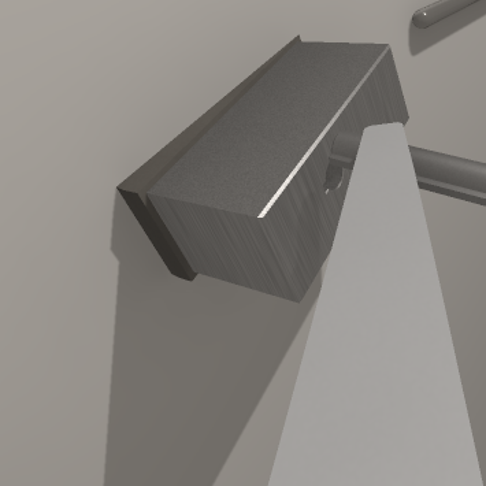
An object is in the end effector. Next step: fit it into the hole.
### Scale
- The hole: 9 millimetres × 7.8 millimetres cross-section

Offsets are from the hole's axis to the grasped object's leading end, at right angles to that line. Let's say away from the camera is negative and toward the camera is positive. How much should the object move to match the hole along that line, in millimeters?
-12.5 mm

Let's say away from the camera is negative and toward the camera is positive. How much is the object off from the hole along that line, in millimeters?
+12.5 mm

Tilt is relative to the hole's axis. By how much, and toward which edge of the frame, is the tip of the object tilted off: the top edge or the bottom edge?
6° toward the top edge

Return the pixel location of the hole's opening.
(335, 174)

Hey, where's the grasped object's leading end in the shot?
(339, 146)

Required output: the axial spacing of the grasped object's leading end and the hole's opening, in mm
7.6

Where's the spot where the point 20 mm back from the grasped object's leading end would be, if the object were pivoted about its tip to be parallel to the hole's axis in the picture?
(422, 157)

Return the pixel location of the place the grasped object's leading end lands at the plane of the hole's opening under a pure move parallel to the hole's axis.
(310, 142)
